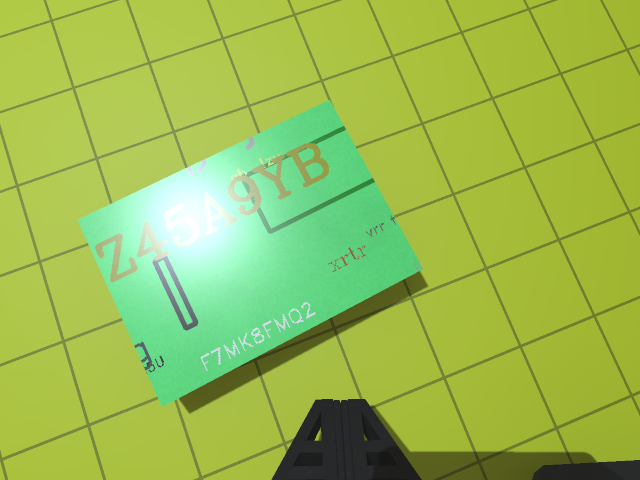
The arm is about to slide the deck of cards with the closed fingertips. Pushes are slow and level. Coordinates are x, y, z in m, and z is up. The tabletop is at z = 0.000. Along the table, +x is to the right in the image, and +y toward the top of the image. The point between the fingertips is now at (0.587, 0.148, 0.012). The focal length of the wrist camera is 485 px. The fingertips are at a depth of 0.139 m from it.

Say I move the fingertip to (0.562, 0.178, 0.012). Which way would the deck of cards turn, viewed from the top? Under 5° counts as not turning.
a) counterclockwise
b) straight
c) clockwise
c
